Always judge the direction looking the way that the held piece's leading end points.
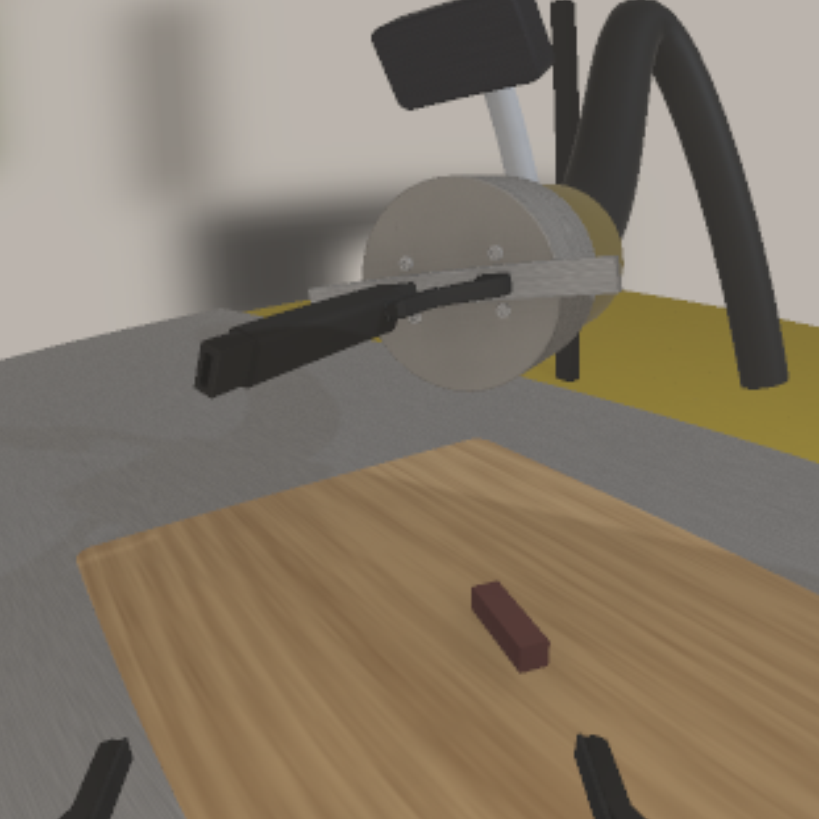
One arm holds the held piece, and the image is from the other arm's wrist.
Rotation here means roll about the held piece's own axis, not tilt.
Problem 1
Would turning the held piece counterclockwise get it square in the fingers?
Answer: no

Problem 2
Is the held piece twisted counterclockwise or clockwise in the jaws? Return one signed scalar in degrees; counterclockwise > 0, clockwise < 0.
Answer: +29.7
